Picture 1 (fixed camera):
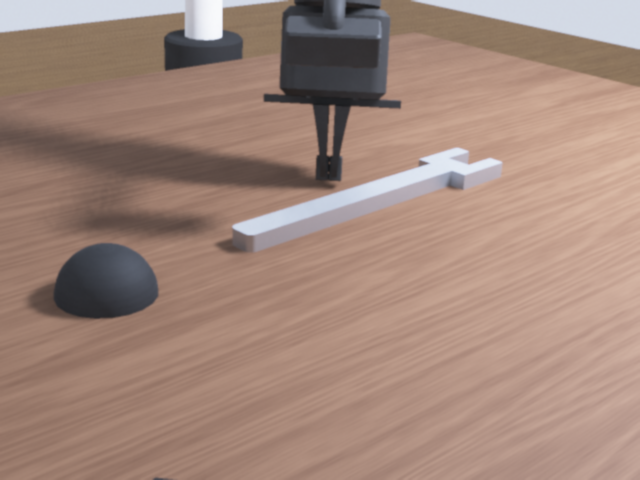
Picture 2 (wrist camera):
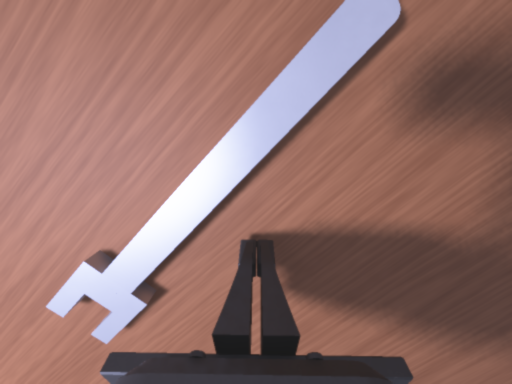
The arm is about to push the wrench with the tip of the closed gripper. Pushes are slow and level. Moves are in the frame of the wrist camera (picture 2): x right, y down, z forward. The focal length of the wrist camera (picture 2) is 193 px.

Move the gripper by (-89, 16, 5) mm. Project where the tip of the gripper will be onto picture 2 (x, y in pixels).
(118, 268)

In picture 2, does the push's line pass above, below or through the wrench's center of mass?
Below it

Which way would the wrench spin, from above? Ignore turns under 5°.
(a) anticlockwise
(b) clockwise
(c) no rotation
b
